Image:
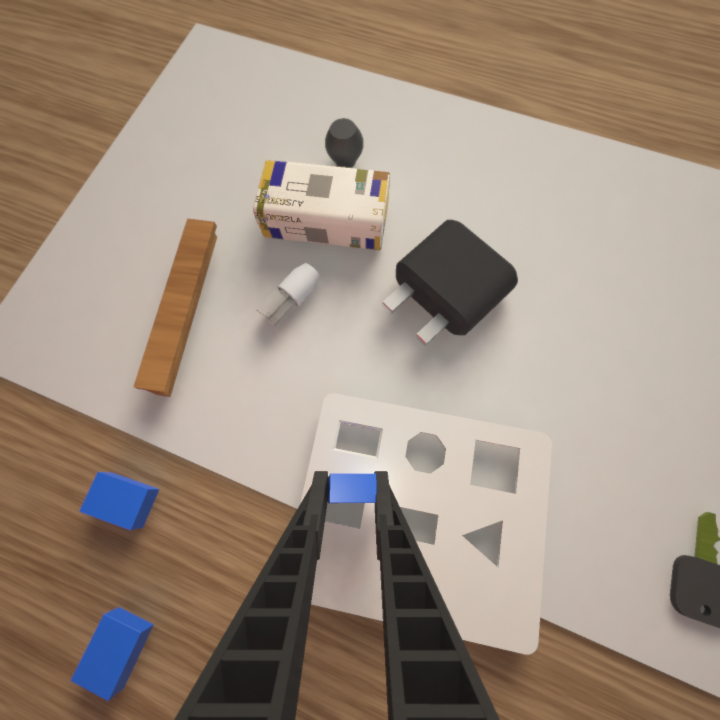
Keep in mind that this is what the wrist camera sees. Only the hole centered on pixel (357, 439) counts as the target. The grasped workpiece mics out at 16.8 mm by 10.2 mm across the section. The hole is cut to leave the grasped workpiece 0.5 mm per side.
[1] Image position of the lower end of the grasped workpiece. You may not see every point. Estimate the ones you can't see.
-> (348, 490)
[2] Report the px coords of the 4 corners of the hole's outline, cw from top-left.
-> (340, 422), (380, 430), (375, 456), (334, 448)
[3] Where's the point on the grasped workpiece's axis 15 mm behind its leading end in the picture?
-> (351, 488)
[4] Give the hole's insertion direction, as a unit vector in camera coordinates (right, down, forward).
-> [0.03, 0.29, 0.96]
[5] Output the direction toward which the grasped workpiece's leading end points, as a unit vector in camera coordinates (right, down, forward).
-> [-0.10, 0.32, 0.94]
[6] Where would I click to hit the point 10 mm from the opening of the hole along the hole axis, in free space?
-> (356, 436)
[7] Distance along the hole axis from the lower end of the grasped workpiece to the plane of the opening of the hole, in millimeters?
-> Can't tell exactly when looking along the axis: roughly 0 to 16 mm. A look from the side would help.
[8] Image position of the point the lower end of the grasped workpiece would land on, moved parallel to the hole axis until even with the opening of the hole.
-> (348, 490)
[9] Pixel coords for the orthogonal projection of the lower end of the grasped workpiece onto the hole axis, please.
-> (357, 438)
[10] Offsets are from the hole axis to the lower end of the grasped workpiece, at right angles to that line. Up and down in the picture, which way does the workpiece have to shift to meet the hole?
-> Up
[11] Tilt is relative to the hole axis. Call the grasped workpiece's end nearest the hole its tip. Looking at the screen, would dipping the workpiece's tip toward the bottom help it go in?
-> No
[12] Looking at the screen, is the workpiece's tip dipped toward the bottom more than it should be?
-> Yes
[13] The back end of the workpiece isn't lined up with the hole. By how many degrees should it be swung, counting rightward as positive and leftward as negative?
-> -7°
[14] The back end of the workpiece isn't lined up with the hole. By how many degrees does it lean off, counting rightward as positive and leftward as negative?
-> +7°
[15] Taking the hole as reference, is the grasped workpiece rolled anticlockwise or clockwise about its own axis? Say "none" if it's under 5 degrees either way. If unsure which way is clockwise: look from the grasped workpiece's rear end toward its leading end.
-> anticlockwise
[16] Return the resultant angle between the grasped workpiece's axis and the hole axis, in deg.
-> 8
